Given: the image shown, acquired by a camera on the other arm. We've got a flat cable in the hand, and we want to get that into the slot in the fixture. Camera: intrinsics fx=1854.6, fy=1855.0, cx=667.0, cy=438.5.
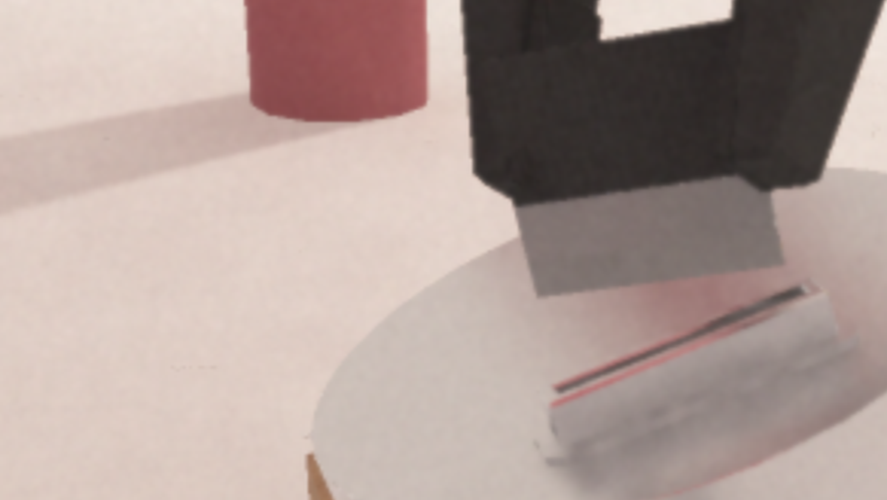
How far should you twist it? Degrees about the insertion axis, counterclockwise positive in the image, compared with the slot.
+29
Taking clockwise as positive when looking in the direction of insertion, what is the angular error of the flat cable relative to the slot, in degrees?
29°
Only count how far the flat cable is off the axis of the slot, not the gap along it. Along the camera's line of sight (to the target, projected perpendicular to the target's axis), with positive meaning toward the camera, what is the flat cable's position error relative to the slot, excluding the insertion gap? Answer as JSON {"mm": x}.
{"mm": -2.5}
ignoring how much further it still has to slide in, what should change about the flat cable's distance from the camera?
make it closer
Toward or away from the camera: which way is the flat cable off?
Away from the camera
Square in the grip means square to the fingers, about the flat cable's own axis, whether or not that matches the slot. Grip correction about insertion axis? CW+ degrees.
+17°
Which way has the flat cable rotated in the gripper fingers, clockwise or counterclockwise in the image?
Counterclockwise
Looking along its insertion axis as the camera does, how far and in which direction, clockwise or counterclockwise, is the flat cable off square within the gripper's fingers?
It's 17° counterclockwise off square in the fingers.
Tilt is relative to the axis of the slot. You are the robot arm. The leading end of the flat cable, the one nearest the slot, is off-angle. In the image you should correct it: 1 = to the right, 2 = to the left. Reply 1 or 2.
1
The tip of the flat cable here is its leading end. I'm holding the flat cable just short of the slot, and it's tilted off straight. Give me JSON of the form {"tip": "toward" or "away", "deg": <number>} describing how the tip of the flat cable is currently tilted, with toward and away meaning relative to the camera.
{"tip": "toward", "deg": 4}
